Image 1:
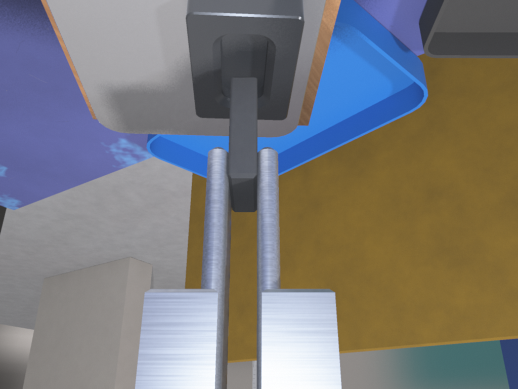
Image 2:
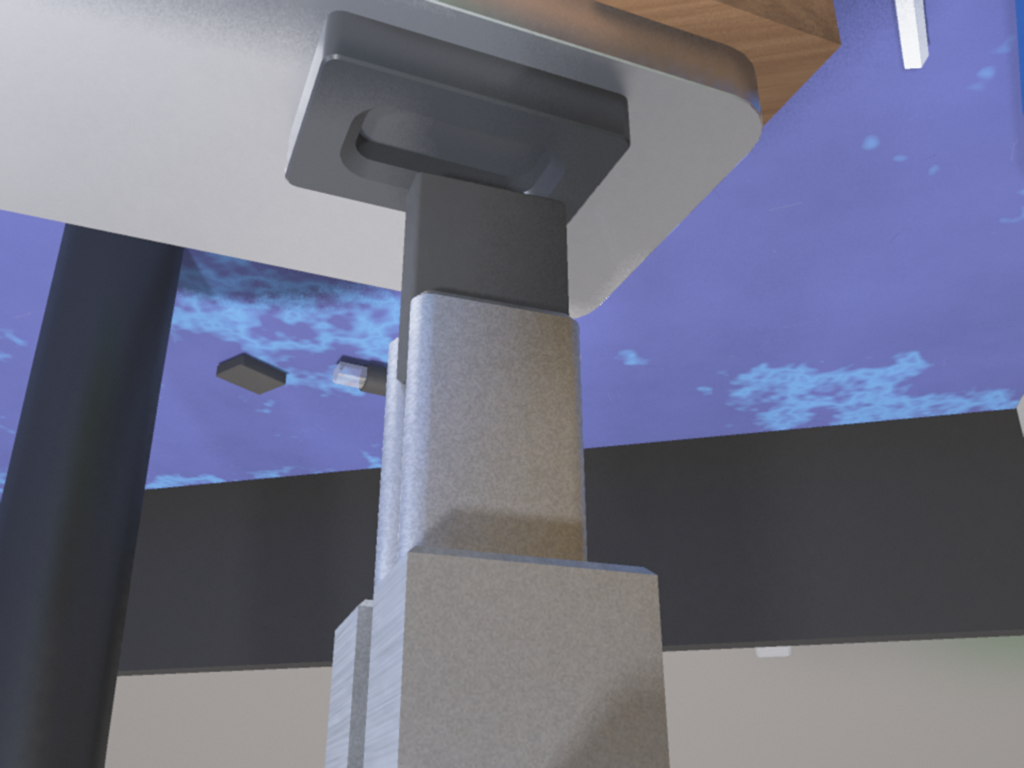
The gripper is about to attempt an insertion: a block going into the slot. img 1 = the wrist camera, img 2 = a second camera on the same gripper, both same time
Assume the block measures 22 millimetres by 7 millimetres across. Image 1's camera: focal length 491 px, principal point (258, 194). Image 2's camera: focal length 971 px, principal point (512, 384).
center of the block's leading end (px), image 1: (245, 100)
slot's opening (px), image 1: (243, 75)
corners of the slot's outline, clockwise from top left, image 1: (219, 38), (269, 40), (262, 105), (221, 104)
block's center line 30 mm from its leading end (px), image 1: (243, 196)
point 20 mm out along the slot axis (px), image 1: (242, 136)
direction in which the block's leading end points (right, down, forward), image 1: [0.00, -0.90, 0.43]
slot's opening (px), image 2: (453, 163)
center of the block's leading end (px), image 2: (486, 196)
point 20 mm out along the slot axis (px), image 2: (449, 283)
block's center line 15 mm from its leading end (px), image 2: (485, 287)
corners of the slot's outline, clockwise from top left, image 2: (371, 111), (558, 161), (524, 209), (349, 166)
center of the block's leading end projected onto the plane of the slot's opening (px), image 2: (487, 169)
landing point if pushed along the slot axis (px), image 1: (245, 86)

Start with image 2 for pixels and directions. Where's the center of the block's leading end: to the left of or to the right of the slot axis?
right

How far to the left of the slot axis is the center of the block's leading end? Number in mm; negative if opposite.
-5

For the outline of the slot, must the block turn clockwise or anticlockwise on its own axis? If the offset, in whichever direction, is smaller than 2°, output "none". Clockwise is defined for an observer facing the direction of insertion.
clockwise

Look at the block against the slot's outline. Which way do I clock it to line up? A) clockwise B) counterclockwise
A

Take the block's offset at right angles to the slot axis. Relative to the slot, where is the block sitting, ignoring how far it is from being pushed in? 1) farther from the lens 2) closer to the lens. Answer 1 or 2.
1

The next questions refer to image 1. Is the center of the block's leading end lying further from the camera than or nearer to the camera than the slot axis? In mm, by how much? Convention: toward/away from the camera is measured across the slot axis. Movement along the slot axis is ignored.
further, 5 mm

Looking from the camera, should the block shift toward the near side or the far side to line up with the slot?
Near side
